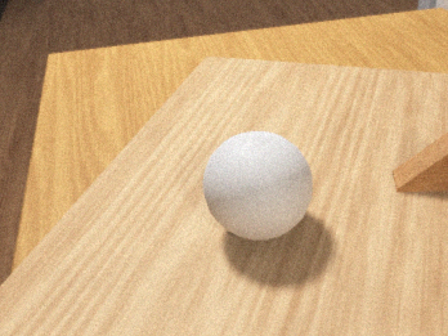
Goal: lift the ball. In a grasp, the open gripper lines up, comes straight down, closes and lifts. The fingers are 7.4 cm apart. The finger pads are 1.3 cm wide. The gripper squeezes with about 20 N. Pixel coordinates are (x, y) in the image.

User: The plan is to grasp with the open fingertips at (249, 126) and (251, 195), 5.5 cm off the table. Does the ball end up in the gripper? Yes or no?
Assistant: No
